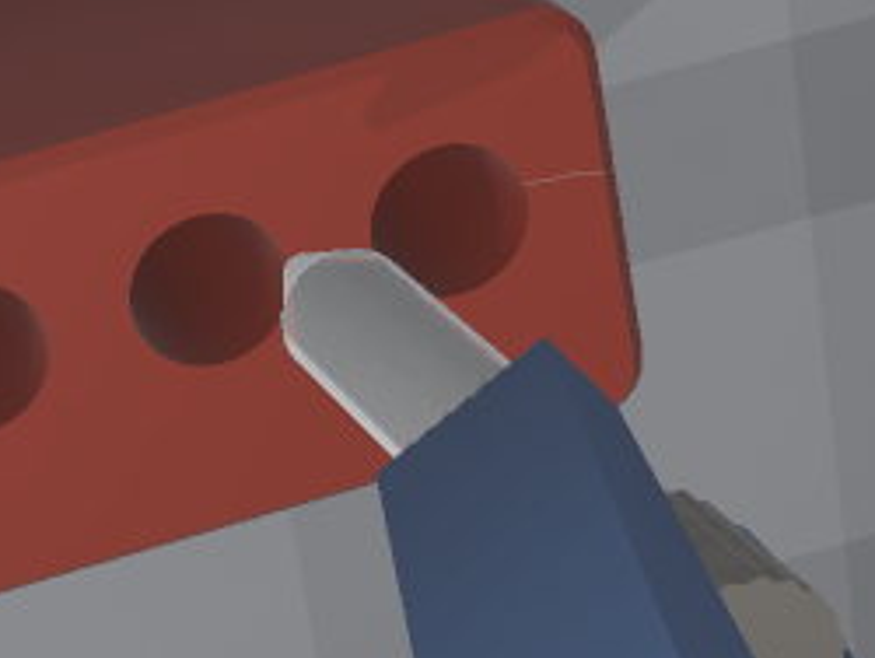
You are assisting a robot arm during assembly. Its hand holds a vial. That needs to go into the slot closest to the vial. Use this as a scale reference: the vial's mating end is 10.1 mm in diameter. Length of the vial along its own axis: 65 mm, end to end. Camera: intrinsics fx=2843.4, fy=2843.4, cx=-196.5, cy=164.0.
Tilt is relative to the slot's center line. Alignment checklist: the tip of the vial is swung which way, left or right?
left

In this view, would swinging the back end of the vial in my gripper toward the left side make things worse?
No

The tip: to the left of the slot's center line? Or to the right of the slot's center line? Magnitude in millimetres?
4.1 mm right

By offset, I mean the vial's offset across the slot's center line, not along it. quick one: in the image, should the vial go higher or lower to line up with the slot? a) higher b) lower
b
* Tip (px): (299, 269)
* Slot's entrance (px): (210, 290)
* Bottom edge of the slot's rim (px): (206, 365)
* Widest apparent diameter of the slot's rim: 165 px
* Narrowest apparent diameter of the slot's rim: 146 px
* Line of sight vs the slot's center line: 27°
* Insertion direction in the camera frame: [-0.13, -0.33, 0.93]
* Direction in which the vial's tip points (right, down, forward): [-0.22, -0.32, 0.92]
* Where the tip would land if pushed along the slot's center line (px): (262, 224)
